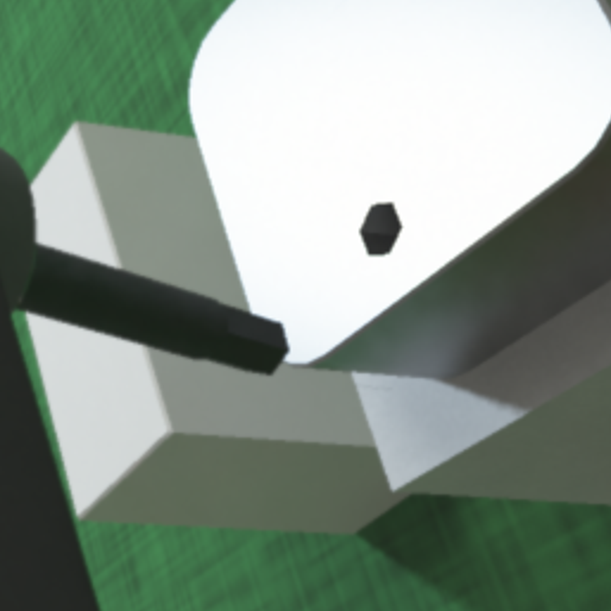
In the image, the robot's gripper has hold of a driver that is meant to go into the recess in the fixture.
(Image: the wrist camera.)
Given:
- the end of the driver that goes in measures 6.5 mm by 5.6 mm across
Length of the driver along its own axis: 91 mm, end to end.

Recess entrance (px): [380, 229]
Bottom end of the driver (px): [266, 348]
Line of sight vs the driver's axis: 39 degrees
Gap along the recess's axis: 22 mm
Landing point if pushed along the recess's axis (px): [439, 363]
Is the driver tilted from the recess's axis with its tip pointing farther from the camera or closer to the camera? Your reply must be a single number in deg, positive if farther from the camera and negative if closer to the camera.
14
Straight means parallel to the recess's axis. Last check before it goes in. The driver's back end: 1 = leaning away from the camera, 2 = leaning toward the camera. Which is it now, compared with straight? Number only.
2
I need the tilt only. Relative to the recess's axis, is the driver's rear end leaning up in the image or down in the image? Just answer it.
Up
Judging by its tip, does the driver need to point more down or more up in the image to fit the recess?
up
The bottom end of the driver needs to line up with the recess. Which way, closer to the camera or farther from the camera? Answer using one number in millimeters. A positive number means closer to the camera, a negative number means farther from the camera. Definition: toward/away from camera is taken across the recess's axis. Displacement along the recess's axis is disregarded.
-11
